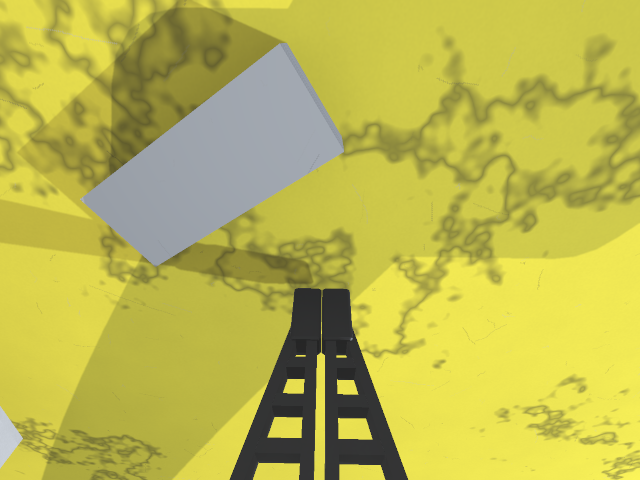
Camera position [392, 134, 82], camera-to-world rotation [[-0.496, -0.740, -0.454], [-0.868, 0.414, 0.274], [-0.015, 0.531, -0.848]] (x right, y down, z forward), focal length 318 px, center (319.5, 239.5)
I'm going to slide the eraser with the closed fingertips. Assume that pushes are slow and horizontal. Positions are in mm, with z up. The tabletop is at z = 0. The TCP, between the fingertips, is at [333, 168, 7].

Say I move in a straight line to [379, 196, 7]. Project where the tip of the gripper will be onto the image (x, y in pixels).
[148, 222]

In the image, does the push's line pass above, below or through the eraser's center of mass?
Below it

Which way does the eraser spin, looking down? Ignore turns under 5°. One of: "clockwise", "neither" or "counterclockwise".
clockwise
